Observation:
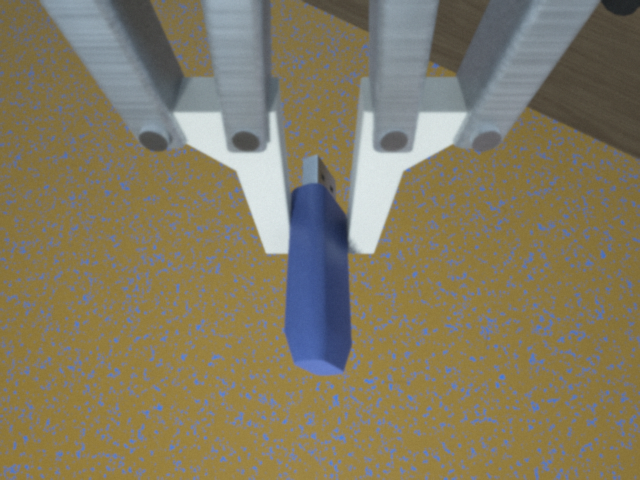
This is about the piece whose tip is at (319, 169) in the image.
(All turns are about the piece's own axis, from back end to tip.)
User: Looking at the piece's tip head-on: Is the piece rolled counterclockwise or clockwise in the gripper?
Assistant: Clockwise
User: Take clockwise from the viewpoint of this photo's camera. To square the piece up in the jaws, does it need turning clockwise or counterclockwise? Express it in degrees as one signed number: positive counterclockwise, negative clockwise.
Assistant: -26.1
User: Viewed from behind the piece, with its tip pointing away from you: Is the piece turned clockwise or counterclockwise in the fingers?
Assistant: Counterclockwise
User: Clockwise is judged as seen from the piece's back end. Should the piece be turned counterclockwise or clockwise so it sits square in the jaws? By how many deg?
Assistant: Clockwise, 26.1 degrees
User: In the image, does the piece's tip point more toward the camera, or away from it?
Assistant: Away
